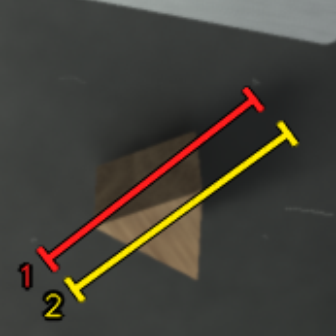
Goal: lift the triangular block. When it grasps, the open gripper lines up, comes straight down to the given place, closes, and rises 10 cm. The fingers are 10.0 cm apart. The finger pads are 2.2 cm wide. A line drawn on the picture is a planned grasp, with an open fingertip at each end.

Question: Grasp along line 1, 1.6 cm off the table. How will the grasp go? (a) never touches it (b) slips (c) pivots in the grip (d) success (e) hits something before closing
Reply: d
